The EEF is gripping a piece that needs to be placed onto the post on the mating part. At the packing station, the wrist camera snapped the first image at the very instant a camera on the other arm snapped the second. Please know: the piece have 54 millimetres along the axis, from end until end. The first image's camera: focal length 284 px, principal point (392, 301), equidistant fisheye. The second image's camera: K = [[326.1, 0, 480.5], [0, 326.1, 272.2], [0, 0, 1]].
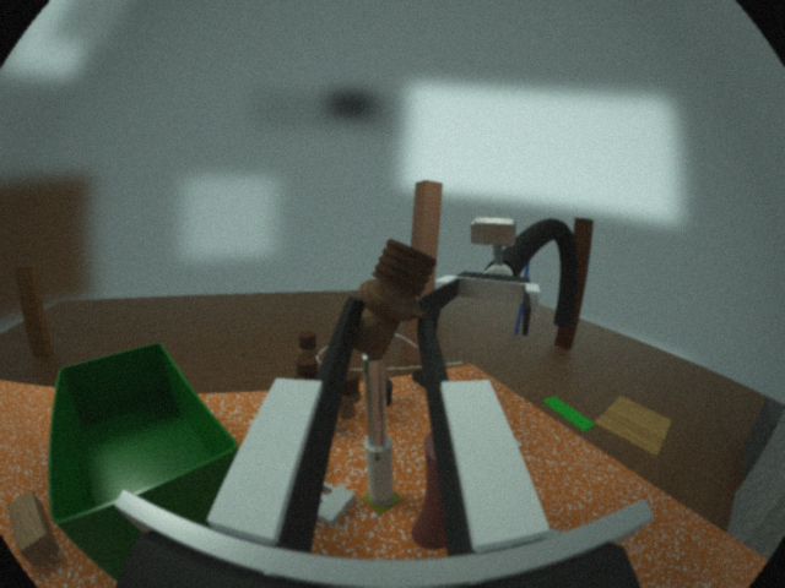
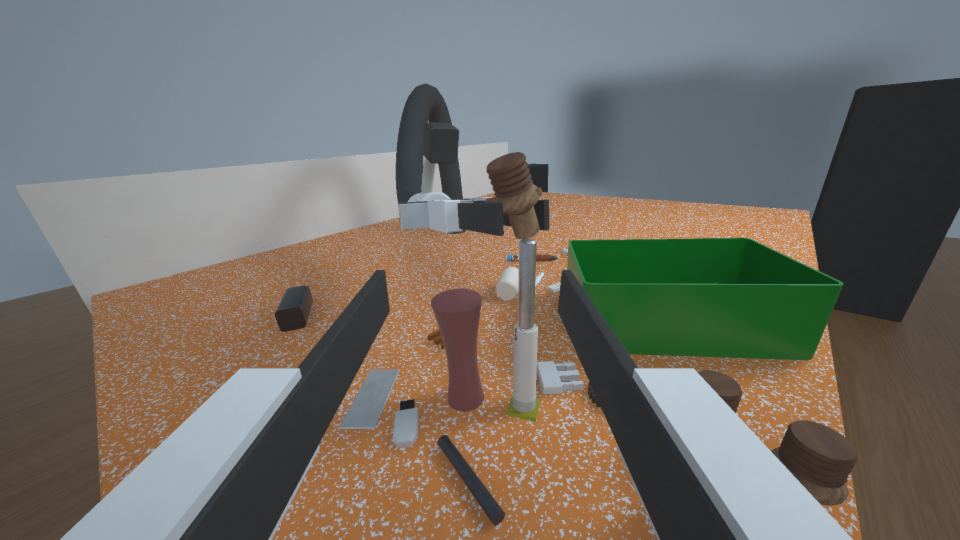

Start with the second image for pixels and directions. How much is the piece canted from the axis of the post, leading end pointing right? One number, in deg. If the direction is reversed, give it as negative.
16
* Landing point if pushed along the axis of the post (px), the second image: (527, 239)
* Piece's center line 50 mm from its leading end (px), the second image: (506, 167)
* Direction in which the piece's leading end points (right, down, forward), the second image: [0.34, 0.76, 0.55]
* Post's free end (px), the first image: (373, 352)
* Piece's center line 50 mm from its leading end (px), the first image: (409, 257)
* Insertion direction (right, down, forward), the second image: [0.02, 0.96, 0.29]
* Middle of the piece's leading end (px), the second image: (527, 232)
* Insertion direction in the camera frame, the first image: [0.01, 0.95, 0.32]
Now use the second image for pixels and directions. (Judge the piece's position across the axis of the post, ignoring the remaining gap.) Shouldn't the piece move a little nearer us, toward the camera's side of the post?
Yes
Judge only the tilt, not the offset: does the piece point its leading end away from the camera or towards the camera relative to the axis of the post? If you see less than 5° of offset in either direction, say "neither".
Away
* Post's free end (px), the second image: (527, 240)
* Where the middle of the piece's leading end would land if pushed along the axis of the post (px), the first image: (367, 357)
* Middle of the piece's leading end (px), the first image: (367, 348)
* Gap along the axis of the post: 5.0 mm
